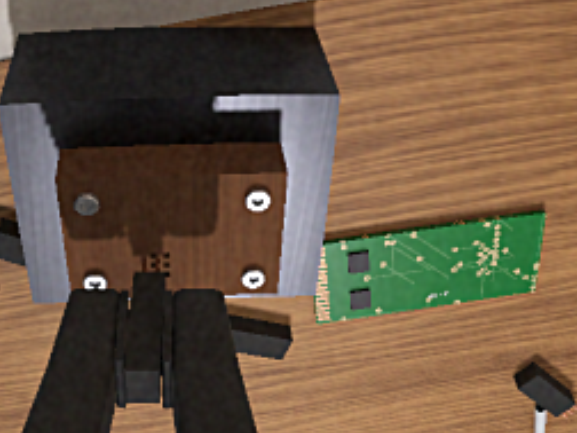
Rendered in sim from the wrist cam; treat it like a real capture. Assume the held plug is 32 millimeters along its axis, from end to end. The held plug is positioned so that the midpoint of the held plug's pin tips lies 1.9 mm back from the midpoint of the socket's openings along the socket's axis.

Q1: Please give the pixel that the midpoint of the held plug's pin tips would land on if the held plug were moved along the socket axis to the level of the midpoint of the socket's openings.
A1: (151, 263)
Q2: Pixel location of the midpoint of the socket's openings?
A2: (160, 265)
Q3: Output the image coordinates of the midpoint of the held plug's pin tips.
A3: (151, 269)
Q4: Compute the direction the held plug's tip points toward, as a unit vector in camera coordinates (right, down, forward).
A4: [0.04, -0.68, 0.73]
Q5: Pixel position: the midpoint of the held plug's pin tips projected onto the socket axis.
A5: (160, 271)
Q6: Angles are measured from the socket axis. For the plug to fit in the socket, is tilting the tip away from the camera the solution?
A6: No
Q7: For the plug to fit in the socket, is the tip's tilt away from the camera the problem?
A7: Yes
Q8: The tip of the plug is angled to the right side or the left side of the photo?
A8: It is angled to the right side.
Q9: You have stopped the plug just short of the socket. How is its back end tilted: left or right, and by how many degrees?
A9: Left, 2.9°
